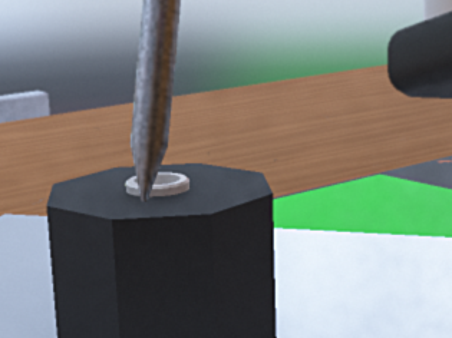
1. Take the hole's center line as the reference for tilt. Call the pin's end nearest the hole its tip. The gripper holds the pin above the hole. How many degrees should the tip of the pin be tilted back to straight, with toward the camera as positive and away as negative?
-15°
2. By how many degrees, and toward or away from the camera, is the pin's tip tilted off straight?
15 degrees, toward the camera.
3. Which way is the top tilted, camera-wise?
Away from the camera.
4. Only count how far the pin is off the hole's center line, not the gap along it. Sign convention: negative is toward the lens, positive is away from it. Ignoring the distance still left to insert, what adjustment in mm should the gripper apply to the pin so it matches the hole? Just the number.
24.6
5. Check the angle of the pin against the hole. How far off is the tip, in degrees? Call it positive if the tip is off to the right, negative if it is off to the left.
-8°
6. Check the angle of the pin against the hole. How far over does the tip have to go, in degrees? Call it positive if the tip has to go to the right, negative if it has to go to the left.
+8°
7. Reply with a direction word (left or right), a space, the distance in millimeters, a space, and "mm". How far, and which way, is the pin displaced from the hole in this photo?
left 2.4 mm
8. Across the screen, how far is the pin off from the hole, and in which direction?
2.4 mm to the left
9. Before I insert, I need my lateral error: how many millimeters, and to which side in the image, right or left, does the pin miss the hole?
2.4 mm, left
